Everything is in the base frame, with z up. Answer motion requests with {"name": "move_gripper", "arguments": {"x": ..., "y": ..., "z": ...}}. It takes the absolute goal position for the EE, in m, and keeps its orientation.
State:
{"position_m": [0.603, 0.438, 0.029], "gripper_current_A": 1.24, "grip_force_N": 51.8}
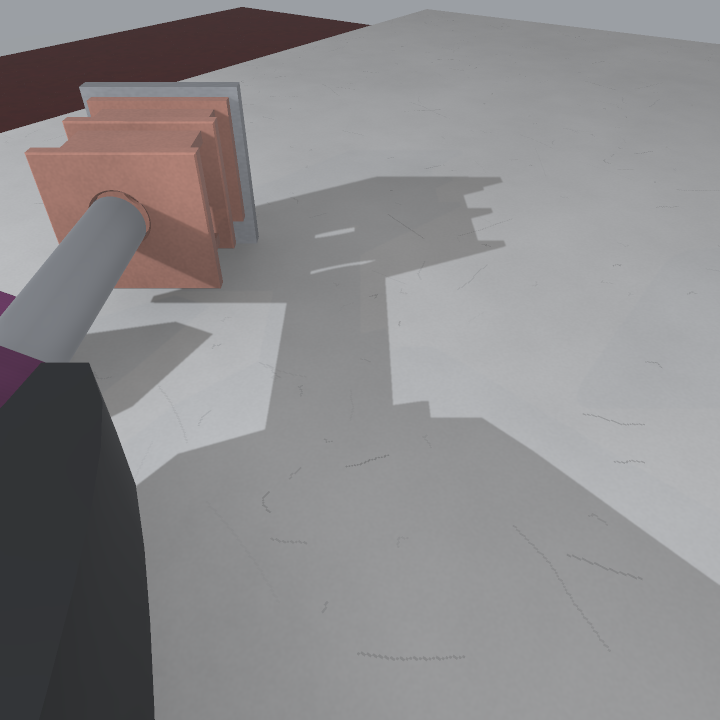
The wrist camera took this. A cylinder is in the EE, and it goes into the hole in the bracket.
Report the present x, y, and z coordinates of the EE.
[0.603, 0.438, 0.029]

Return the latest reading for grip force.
51.8 N
